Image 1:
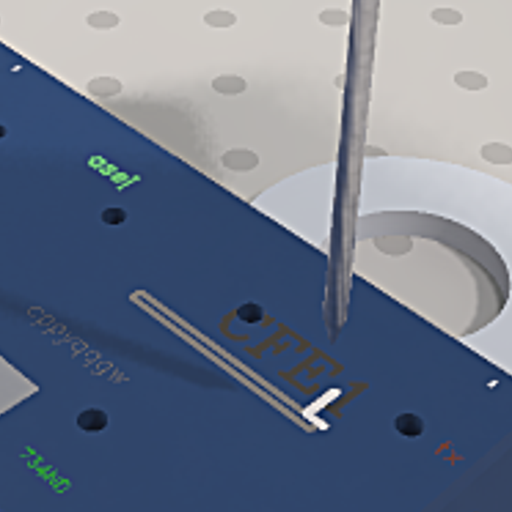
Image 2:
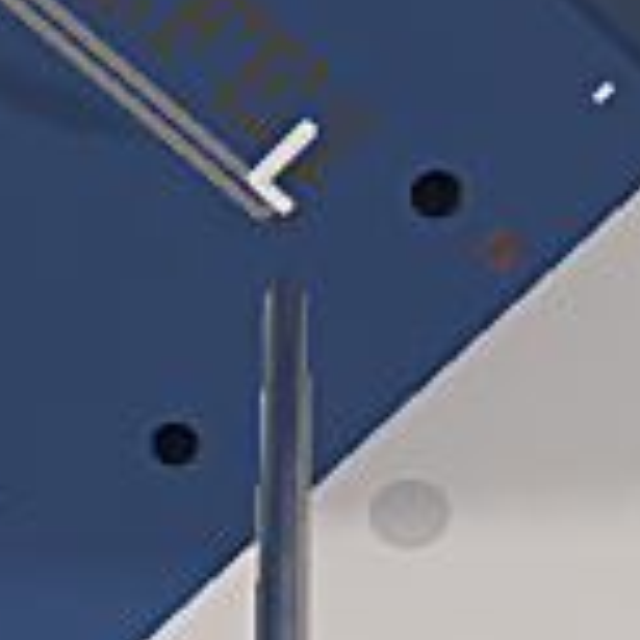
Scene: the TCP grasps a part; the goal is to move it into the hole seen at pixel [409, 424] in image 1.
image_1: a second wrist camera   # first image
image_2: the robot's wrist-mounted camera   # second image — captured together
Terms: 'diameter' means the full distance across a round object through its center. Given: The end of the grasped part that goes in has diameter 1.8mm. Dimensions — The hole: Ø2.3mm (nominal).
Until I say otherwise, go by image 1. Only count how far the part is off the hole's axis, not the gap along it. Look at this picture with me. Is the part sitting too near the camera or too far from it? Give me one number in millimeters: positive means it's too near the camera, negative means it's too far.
+1 mm
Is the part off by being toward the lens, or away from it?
Toward the lens, 1 mm.
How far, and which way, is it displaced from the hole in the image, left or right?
6 mm left
